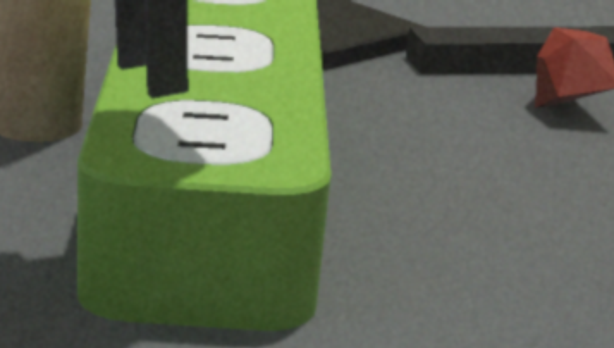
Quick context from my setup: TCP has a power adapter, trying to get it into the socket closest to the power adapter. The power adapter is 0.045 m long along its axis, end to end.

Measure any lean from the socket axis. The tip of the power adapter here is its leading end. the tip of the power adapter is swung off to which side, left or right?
right
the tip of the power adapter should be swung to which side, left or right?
left
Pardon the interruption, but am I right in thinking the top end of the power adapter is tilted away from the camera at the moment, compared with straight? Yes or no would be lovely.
No
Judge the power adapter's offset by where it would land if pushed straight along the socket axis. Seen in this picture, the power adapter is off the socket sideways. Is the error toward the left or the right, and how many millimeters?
Toward the left, 8.4 mm
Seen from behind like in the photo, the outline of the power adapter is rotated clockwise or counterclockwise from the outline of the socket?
counterclockwise
